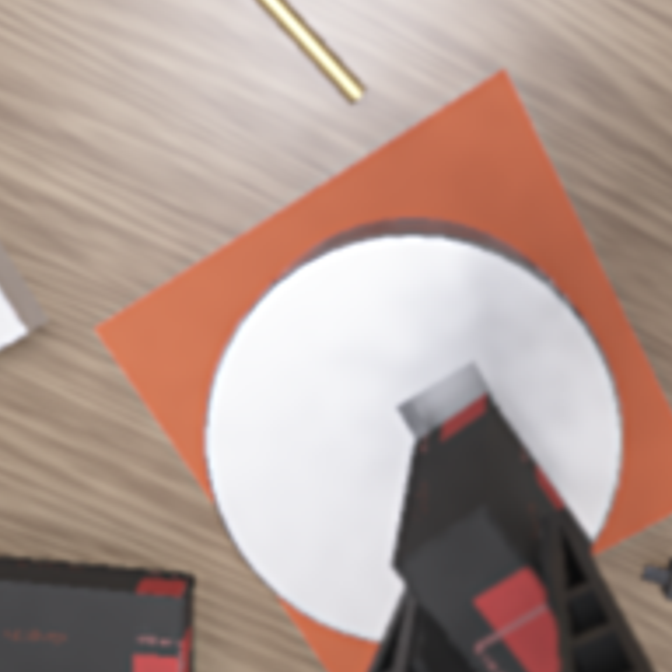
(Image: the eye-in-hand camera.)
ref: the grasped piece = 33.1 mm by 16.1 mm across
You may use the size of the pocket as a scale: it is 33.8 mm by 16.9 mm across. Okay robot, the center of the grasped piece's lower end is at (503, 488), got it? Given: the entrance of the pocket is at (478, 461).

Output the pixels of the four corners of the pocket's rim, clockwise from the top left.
(394, 406), (474, 360), (558, 514), (482, 555)

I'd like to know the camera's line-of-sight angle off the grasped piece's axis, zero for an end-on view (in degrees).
22°

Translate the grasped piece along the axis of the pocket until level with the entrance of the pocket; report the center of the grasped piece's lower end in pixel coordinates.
(498, 469)

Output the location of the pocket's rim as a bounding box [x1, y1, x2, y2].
[394, 360, 558, 555]

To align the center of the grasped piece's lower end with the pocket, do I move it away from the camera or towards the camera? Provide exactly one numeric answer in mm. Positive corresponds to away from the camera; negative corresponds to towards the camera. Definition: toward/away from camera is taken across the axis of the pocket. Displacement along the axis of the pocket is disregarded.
-2

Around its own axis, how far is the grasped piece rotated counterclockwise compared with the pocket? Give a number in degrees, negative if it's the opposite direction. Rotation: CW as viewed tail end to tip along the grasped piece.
+6

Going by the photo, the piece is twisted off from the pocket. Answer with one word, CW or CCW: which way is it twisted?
CCW

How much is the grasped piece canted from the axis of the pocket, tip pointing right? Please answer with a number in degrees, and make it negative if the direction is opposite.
+5

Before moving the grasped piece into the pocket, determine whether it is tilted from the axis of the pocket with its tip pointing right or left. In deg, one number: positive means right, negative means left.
+5

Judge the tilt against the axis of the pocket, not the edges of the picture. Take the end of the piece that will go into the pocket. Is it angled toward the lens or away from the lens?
Toward the lens

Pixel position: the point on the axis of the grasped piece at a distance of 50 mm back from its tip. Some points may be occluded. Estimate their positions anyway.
(504, 618)

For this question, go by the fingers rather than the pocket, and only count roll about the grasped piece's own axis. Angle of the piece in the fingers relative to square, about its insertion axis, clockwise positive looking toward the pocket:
-8°

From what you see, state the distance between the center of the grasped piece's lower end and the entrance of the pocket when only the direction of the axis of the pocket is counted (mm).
13 mm

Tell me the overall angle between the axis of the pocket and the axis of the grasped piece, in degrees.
7°
